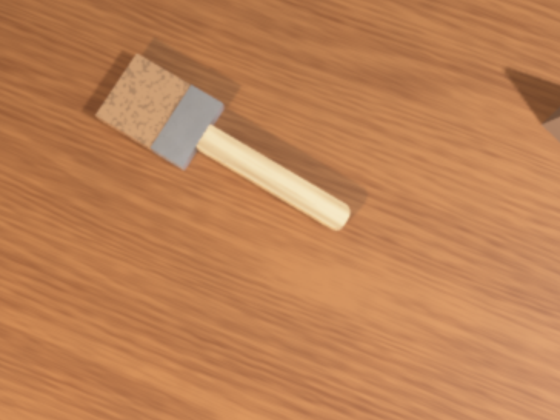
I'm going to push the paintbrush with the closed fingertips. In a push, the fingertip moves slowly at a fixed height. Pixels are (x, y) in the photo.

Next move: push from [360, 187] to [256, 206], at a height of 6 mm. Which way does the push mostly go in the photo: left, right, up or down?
left

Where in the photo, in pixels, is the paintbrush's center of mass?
[203, 137]

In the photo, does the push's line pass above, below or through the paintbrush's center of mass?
Below it

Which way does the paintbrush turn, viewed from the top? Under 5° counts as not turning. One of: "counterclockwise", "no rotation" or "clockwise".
clockwise
